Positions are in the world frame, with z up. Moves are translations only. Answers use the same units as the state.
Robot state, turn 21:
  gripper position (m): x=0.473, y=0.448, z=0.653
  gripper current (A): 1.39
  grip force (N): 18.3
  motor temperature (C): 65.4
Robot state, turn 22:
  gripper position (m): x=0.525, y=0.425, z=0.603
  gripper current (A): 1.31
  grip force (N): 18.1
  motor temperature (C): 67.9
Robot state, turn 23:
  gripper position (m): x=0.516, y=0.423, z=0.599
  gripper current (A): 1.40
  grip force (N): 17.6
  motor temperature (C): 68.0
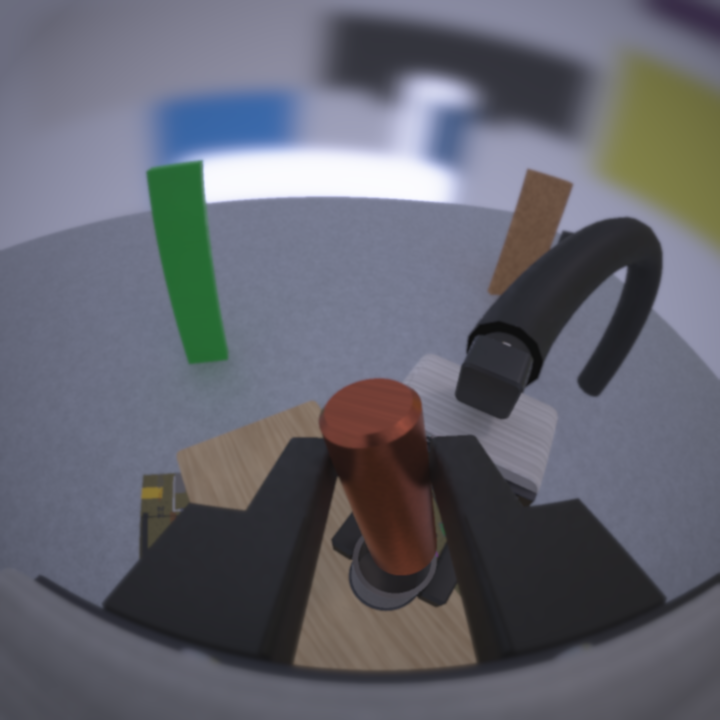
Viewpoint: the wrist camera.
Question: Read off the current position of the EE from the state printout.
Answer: x=0.516, y=0.423, z=0.599
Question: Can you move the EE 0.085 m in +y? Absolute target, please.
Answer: x=0.516, y=0.508, z=0.599
